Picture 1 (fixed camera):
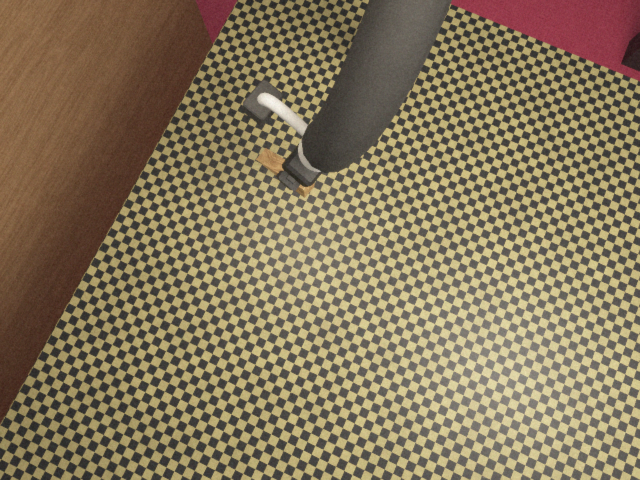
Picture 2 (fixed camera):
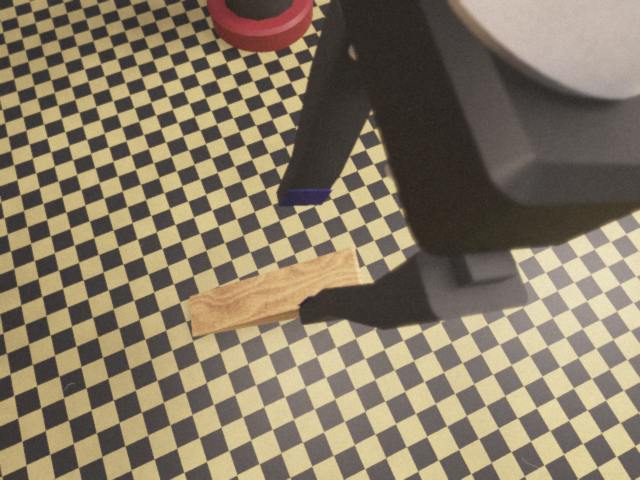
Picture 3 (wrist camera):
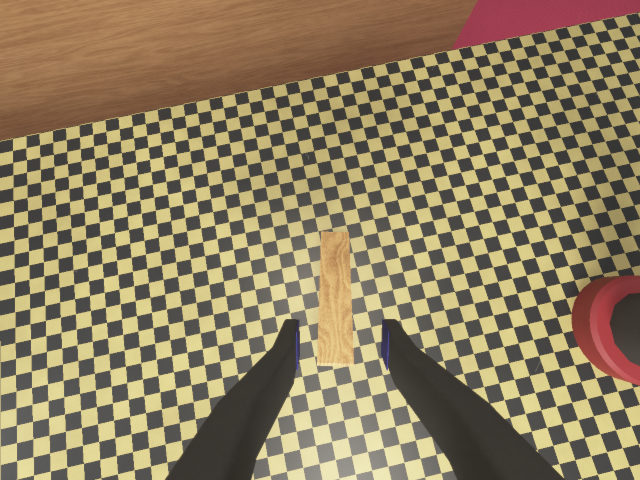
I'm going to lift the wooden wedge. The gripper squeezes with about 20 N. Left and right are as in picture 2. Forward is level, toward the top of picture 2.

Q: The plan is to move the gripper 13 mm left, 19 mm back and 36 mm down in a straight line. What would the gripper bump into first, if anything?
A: Nothing
